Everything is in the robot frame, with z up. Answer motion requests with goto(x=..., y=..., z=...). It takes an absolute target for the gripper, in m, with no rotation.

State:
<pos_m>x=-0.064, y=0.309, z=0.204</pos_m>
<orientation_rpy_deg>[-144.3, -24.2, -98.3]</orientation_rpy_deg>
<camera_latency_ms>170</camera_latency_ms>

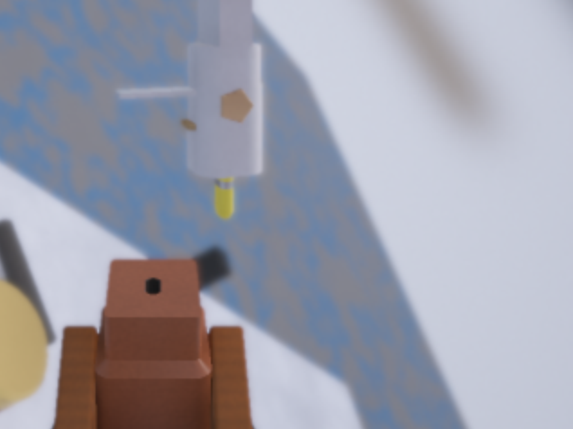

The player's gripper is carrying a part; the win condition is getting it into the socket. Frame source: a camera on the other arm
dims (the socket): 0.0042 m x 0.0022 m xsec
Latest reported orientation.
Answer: [-144.3, -24.2, -98.3]

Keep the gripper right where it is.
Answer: goto(x=-0.064, y=0.309, z=0.204)
